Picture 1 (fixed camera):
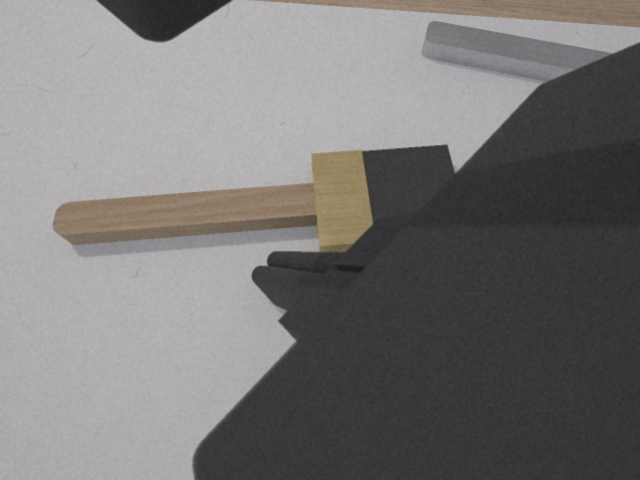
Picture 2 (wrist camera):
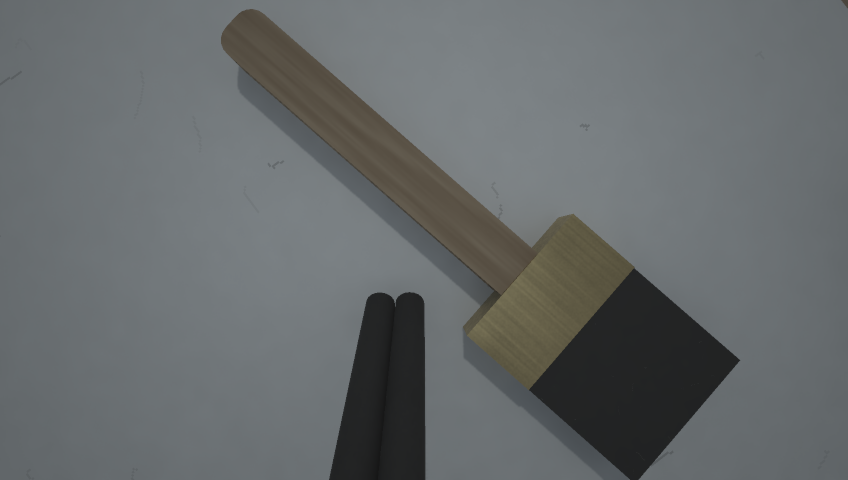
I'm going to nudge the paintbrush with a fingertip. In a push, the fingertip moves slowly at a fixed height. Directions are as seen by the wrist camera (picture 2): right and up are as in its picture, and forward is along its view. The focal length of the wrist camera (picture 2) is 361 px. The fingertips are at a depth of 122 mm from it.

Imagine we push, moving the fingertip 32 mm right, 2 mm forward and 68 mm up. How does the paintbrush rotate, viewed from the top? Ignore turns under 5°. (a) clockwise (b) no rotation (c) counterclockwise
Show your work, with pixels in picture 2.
The push goes from (396, 315) to (490, 117).
In picture 2, it goes mostly up.
The center of mass is at (506, 265).
The push's line passes left of the center of mass.
Pushing up, left of the center of mass, turns it clockwise.
Answer: a

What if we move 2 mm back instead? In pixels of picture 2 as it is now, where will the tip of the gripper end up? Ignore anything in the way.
(396, 317)
